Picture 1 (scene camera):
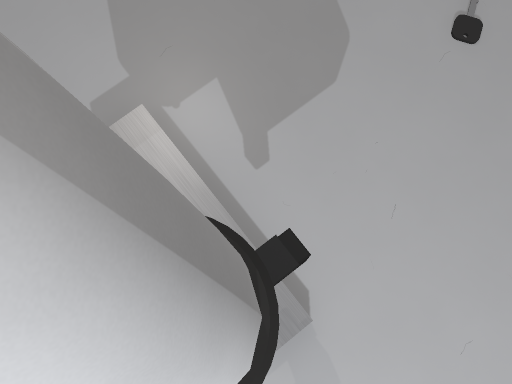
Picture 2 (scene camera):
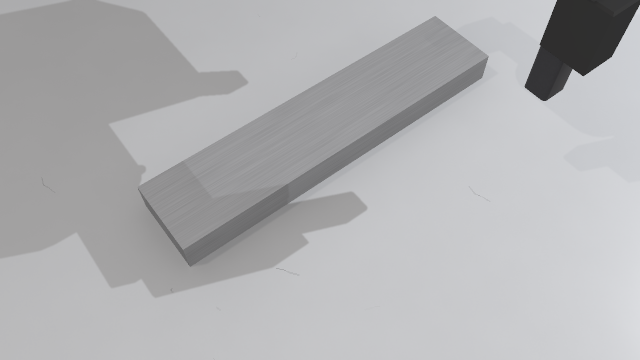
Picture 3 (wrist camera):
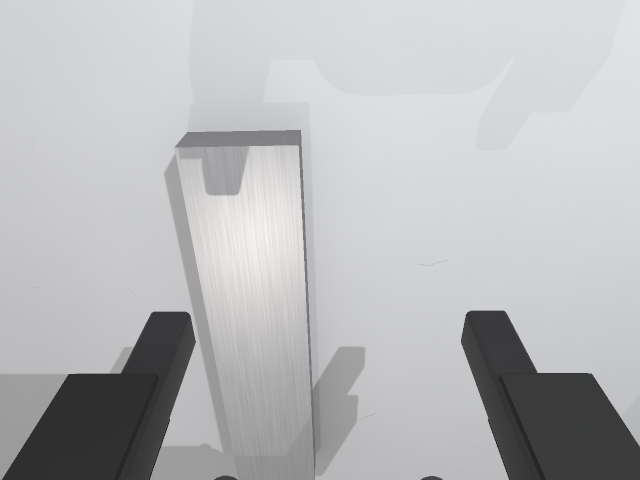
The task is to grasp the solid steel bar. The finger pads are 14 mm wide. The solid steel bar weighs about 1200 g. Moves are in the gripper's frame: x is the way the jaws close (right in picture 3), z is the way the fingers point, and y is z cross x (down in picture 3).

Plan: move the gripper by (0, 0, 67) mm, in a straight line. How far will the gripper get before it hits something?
About 49 mm

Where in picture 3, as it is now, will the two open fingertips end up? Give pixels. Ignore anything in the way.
(231, 223) and (422, 222)
